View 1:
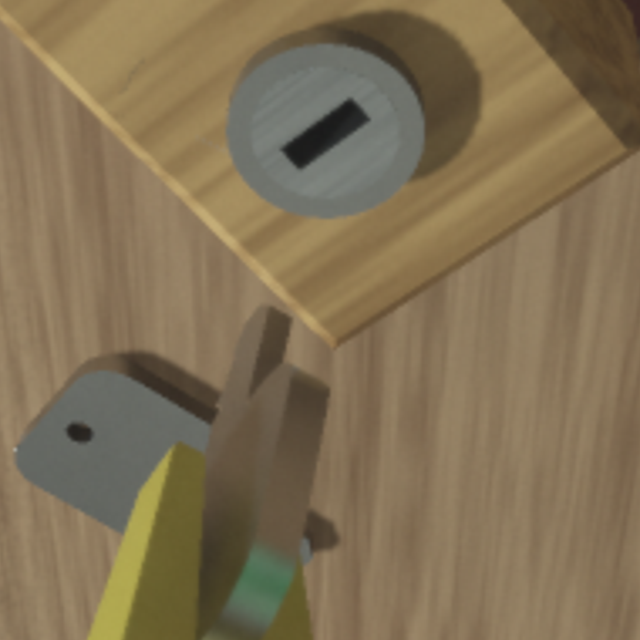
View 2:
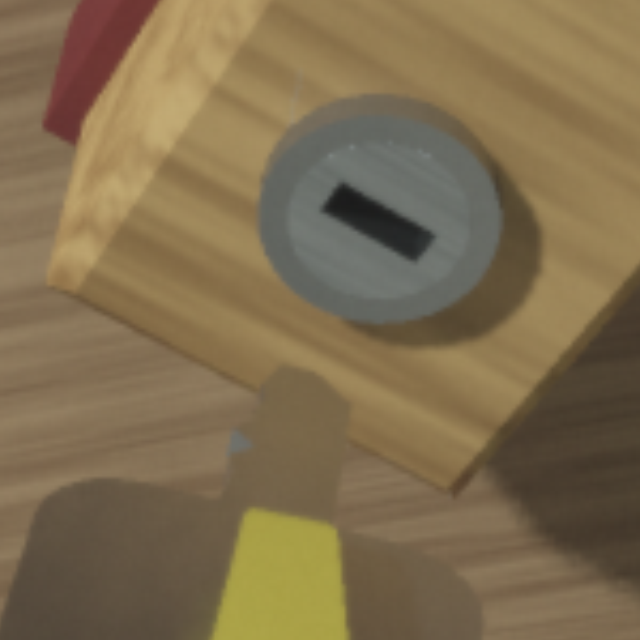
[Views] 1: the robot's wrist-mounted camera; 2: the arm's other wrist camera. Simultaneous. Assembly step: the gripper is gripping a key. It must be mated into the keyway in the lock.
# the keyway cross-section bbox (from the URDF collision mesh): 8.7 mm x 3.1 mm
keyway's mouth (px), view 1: [325, 134]
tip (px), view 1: [263, 321]
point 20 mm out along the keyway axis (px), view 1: [318, 255]
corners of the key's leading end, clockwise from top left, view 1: [258, 305], [281, 318], [267, 336], [244, 324]
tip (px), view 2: [295, 381]
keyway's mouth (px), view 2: [378, 222]
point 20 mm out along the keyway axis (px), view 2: [367, 379]
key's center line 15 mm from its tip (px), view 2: [271, 505]
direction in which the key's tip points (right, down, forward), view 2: [0.10, -0.61, 0.79]
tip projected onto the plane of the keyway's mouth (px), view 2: [316, 184]
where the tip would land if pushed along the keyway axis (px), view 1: [276, 166]
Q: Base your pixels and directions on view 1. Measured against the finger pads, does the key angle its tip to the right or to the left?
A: right
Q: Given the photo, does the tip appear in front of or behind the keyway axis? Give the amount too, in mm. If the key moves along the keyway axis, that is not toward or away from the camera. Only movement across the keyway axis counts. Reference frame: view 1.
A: behind, 3.8 mm
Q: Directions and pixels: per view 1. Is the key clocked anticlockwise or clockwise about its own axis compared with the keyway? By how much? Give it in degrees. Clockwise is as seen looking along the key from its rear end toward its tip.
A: anticlockwise, 19°
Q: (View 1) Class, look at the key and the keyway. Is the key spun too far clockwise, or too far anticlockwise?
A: anticlockwise
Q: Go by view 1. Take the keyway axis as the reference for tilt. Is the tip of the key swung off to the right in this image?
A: Yes.
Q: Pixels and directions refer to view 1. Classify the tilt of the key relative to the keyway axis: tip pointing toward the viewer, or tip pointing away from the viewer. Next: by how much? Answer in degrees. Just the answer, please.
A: toward, 1°
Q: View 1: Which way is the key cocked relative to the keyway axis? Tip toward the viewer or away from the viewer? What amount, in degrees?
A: toward, 1°
